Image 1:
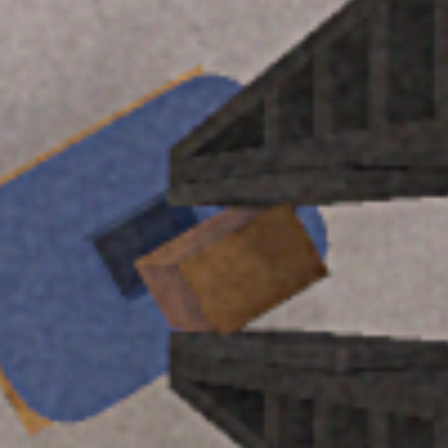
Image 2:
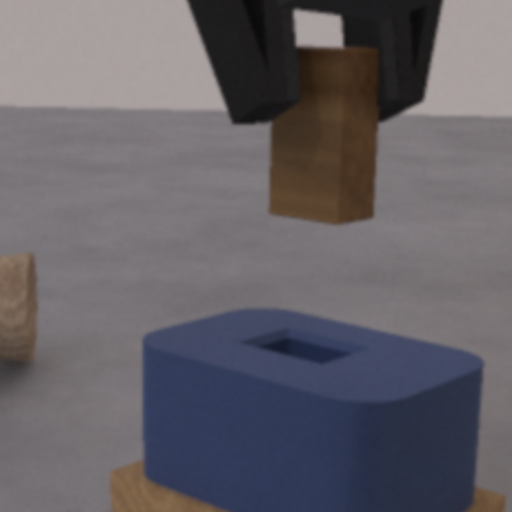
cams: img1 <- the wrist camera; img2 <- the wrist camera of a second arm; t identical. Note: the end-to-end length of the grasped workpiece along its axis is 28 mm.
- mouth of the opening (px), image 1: [156, 246]
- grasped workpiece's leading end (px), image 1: [199, 267]
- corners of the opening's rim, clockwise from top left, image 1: [92, 241], [183, 188], [219, 251], [129, 305]
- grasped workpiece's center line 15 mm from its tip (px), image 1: [226, 268]
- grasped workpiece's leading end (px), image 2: [320, 216]
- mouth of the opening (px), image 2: [303, 345]
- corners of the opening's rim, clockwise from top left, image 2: [247, 342], [288, 330], [360, 348], [320, 361]
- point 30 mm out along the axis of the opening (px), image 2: [309, 172]
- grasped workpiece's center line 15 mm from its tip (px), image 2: [324, 128]
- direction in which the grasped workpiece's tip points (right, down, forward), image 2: [-0.02, 0.97, 0.24]
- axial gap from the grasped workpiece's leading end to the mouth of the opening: 22.1 mm
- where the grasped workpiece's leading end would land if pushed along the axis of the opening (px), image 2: [316, 341]
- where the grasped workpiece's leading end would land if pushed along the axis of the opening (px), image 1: [167, 266]
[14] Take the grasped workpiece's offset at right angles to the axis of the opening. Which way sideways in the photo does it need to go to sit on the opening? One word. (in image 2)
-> left
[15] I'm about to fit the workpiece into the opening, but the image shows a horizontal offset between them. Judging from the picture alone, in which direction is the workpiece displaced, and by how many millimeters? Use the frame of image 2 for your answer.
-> Right, 2.2 mm.
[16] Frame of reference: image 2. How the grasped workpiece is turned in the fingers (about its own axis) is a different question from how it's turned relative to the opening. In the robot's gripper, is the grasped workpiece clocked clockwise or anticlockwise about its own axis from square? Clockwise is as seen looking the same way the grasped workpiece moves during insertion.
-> anticlockwise
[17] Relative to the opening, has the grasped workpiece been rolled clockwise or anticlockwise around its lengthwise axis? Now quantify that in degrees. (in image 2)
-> 0.0°
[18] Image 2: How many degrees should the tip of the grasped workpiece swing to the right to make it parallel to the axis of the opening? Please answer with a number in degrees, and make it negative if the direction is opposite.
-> 0.2
